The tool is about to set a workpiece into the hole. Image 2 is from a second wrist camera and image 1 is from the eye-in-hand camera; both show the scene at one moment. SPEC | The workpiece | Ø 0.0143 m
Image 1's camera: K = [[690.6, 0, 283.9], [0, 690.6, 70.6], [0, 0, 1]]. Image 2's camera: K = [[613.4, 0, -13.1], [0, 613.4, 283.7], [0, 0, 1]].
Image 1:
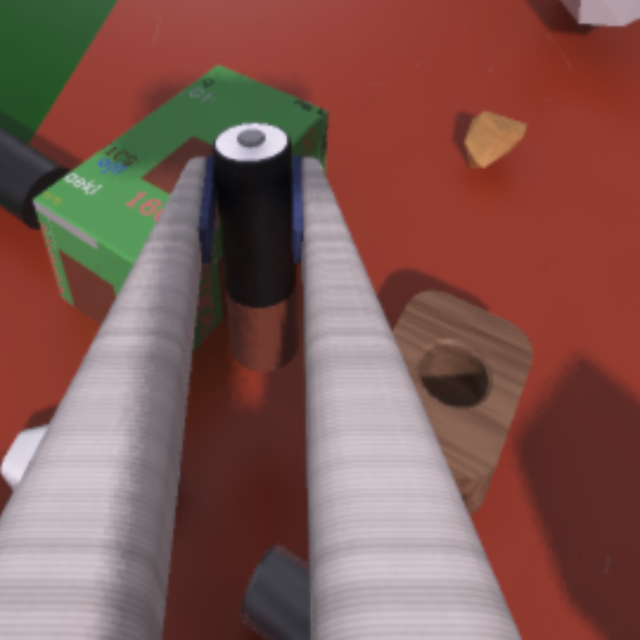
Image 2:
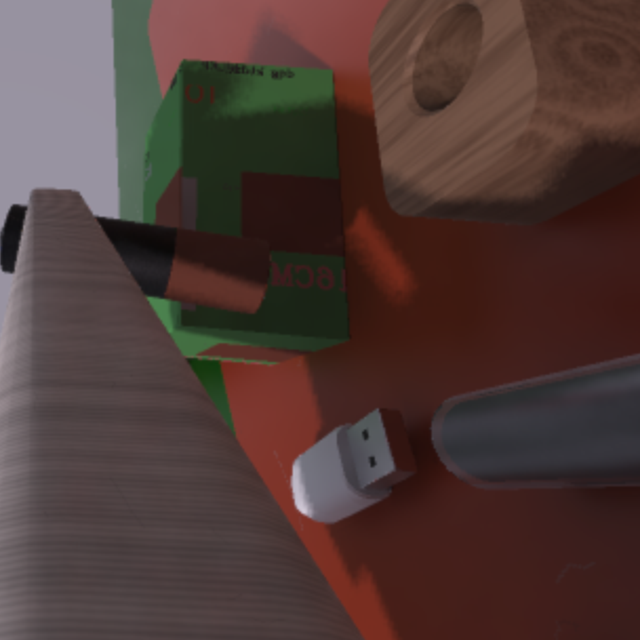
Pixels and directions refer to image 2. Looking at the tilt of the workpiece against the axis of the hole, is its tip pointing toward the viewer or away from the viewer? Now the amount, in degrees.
Toward, 10°
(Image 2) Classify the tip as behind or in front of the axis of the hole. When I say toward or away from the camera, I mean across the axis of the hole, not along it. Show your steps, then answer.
Image 2: tip at (260, 277), hole at (439, 58)
Image 1: tip at (265, 345), hole at (454, 372)
Let g be the gap along the axis, d the offset away from image 2's camera, and s the offset downward in image 2
s ≈ 38.3 mm
In image 2 it looks 16.7 mm out along the axis: 0.86 g + 0.5 d - 0.1 s = 16.7
In image 1 it looks -38.0 mm across the axis (right is positive): -0.78 d - 0.63 s = -38.0
Solving: g = 13.5 mm, d = 17.8 mm
Answer: Behind
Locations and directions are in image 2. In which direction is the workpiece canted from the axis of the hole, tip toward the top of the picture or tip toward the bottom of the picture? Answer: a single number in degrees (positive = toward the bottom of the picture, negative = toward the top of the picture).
3
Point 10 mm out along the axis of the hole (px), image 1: (460, 345)
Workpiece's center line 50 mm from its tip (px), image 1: (251, 141)
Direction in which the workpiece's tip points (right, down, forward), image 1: [0.04, 0.91, 0.42]
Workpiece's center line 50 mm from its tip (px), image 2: (7, 237)
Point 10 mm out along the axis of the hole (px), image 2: (370, 53)
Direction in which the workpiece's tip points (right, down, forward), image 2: [0.97, 0.17, -0.20]
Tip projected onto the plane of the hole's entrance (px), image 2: (331, 283)
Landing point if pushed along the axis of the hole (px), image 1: (266, 380)
